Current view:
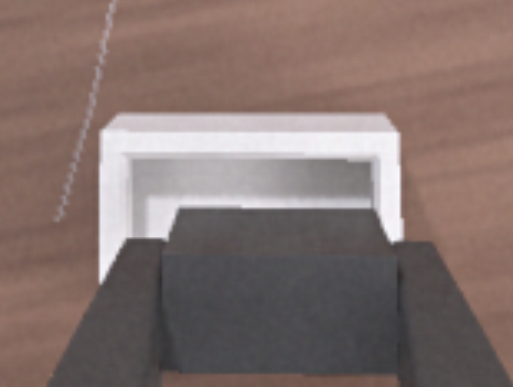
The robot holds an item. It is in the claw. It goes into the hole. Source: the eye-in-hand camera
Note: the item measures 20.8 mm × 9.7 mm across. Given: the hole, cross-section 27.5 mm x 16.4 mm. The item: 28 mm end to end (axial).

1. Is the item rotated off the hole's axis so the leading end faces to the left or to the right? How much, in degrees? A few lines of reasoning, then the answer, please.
Leading end at [277, 256]
20 mm back along its center line: [278, 295]
If it were straight, that would be at [278, 297]
The difference has a component of 0.9 px to the right
At about 10.82 px/mm, that's 0.9 / 10.82 = 0.1 mm
Its tail end leans asin(0.1 / 20) = 0° that way
Answer: 0°

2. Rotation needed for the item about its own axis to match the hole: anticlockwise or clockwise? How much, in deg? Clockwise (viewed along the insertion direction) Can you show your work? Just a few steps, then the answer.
Across its leading end, its midline runs from [178, 255] to [376, 257]
Matched to the hole, that would run from [178, 255] to [376, 257]
So it's rolled about 0°
Answer: 0°

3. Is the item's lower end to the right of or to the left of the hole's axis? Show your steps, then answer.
Leading end at [277, 256], hole at [249, 238]
Gap along the axis ≈ 7.7 mm
Pushed straight in, it lands at [276, 243]
Its miss has a component of 27.1 px to the right
Scale that way ≈ 9.09 px/mm
Offset = 27.1 / 9.09 = 3.0 mm
Answer: Right

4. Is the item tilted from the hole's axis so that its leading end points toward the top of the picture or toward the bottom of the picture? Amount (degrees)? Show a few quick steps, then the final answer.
Leading end at [277, 256]
20 mm back along its center line: [278, 295]
If it were straight, that would be at [278, 297]
The difference has a component of 1.4 px toward the top of the picture
At about 11.66 px/mm, that's 1.4 / 11.66 = 0.1 mm
Its tail end leans asin(0.1 / 20) = 0° that way
Answer: 0°

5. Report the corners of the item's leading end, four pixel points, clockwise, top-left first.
[178, 206], [375, 208], [377, 307], [178, 305]

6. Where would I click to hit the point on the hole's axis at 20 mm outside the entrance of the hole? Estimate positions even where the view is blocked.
[247, 274]

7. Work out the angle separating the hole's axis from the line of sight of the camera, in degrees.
9°

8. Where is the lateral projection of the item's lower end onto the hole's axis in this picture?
[248, 251]
